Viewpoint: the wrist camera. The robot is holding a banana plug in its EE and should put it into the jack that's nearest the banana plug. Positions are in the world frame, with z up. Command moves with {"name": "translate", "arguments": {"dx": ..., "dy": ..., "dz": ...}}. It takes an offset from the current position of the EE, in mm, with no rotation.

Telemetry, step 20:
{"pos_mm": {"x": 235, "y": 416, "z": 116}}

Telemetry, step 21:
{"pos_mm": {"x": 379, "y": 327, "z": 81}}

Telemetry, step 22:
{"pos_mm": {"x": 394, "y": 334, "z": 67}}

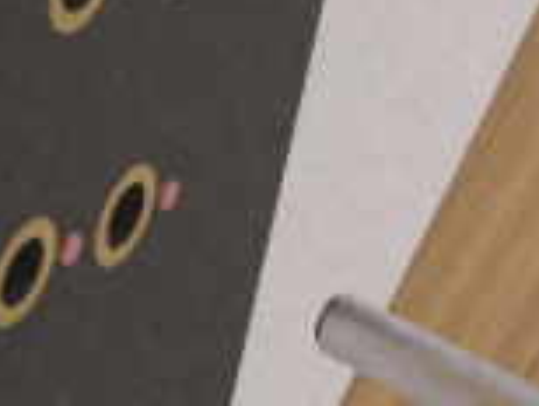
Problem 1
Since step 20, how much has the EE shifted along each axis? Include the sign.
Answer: {"x": 159, "y": -82, "z": -49}
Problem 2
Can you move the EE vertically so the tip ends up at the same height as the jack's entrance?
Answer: {"name": "translate", "arguments": {"dx": 0, "dy": 0, "dz": -15}}
